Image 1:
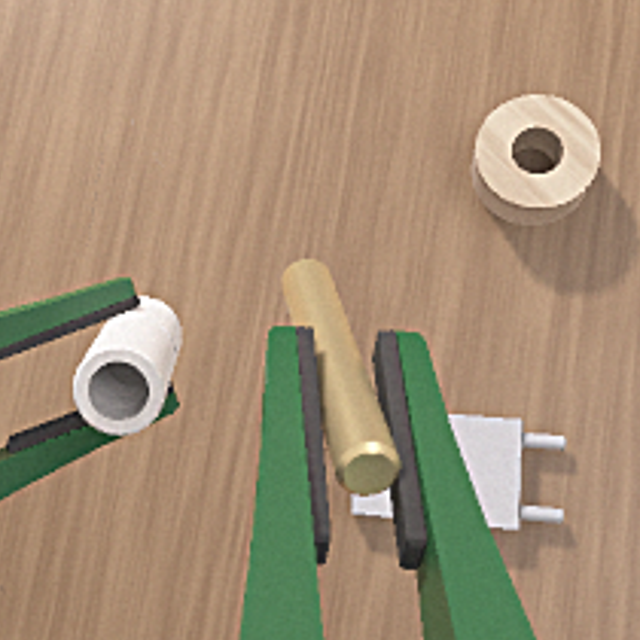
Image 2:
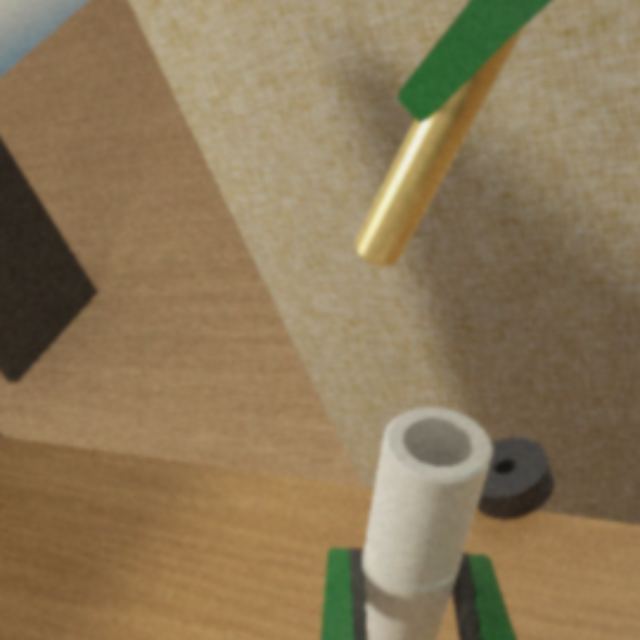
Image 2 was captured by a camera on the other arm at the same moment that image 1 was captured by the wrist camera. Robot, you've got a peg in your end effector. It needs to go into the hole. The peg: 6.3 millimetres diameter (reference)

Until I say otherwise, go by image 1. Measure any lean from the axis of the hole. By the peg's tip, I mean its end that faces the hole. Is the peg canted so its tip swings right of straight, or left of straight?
Left
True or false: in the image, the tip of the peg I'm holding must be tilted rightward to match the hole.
True
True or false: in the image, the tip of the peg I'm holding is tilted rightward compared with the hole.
False
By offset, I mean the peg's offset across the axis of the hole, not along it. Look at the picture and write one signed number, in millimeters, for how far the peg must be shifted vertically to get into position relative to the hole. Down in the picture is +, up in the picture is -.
+16.7 mm
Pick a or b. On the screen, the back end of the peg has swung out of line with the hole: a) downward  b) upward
a
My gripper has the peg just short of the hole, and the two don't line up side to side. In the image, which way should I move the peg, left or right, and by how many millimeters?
Left, 24.4 mm
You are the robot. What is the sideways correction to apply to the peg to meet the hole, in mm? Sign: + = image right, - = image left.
-24.4 mm
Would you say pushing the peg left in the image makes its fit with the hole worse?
No
